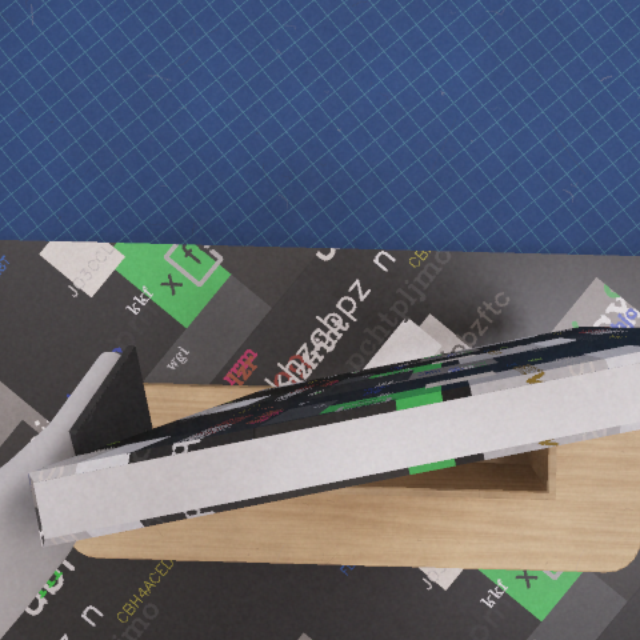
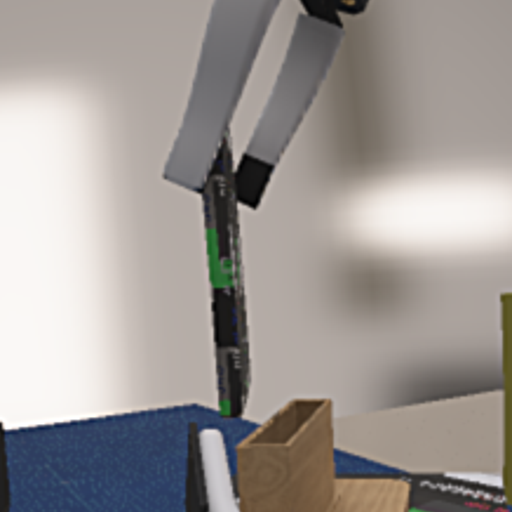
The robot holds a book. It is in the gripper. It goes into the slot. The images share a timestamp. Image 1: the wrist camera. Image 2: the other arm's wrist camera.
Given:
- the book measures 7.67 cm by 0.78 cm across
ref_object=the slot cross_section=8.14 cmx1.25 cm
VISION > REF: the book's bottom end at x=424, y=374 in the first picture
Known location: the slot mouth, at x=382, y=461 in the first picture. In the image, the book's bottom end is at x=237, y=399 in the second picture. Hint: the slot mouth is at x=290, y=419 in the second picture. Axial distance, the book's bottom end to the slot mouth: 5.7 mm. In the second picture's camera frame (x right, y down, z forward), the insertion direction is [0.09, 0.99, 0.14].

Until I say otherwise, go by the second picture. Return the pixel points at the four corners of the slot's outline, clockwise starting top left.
x=244, y=445, x=295, y=400, x=326, y=399, x=283, y=444
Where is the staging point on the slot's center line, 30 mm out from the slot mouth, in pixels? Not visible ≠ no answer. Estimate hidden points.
x=285, y=334
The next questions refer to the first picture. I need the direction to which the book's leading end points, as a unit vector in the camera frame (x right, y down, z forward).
[0.01, 0.00, 1.00]
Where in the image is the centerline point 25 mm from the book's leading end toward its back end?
x=421, y=381
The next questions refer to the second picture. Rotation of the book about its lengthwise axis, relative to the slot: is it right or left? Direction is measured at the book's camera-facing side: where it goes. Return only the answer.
Right
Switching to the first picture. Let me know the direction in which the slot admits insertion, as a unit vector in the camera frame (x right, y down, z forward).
[0.01, 0.00, 1.00]
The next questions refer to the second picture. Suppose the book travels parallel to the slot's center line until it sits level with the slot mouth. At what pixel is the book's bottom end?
x=238, y=414
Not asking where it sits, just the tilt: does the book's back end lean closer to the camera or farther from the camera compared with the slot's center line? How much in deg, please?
0 degrees
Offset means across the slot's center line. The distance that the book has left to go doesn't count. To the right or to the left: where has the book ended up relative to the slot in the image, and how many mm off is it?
To the left, 19 mm
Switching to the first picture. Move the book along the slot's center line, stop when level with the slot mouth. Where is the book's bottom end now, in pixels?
x=424, y=372
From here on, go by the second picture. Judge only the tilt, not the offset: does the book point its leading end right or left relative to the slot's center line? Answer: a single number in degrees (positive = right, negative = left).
0
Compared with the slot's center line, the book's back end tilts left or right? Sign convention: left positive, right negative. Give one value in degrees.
0
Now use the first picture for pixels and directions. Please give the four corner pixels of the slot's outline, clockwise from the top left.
x=217, y=431, x=548, y=440, x=547, y=491, x=216, y=482
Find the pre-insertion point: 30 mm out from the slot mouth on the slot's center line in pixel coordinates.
x=371, y=486
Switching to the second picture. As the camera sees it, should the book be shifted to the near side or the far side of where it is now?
the near side
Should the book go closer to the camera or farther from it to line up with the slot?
Closer
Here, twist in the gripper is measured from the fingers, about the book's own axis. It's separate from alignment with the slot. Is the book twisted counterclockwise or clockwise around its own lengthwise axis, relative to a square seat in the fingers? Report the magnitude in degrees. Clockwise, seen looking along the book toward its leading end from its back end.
11 degrees counterclockwise
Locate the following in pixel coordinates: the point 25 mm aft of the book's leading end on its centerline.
x=232, y=333
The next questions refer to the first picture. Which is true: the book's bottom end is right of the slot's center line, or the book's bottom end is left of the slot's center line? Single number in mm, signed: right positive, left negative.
10
